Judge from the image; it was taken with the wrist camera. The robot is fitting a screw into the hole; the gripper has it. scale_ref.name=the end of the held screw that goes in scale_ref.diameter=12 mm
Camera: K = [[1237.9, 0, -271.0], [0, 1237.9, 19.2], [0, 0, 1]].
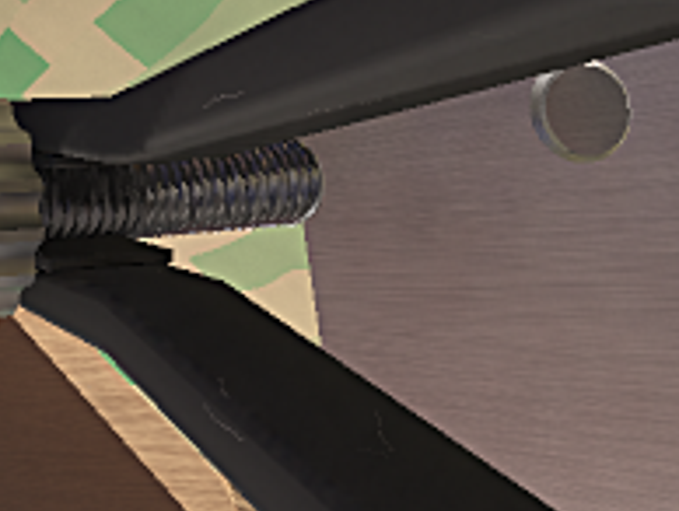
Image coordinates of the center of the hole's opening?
(578, 110)
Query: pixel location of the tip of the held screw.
(287, 180)
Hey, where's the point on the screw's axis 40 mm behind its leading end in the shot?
(51, 194)
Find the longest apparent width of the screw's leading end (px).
89 px
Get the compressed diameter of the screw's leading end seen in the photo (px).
73 px
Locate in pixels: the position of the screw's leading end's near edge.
(325, 179)
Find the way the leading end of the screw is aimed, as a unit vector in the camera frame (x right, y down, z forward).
[0.89, 0.02, 0.45]
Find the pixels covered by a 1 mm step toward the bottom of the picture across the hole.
7.0
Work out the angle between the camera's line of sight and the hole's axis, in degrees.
38°
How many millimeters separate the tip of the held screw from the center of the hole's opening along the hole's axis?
52.2 mm
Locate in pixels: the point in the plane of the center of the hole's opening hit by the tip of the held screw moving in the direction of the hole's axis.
(579, 165)
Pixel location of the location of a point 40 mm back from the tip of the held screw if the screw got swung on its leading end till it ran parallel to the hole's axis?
(20, 193)
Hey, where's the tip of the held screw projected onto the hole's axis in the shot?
(285, 119)
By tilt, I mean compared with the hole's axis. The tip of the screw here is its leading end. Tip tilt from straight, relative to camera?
9° away from the camera.
